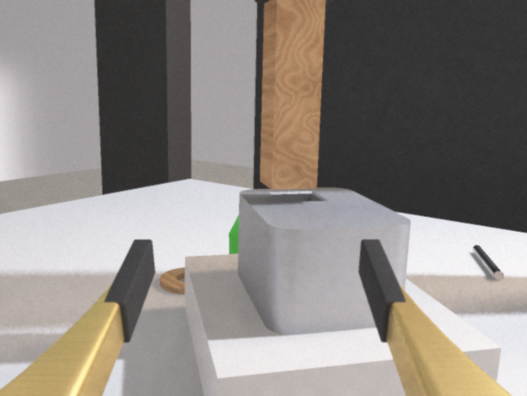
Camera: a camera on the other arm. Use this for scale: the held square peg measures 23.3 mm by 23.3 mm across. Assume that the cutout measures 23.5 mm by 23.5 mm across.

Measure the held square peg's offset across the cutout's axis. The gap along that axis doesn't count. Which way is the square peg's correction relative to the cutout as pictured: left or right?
Right
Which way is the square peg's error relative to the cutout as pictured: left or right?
Left
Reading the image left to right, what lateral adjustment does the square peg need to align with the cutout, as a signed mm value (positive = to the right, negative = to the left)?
+5.6 mm
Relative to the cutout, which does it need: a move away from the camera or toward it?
away
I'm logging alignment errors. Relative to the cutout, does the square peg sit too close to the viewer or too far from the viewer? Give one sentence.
It sits too close to the viewer.
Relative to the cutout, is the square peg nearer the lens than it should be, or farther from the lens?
Nearer
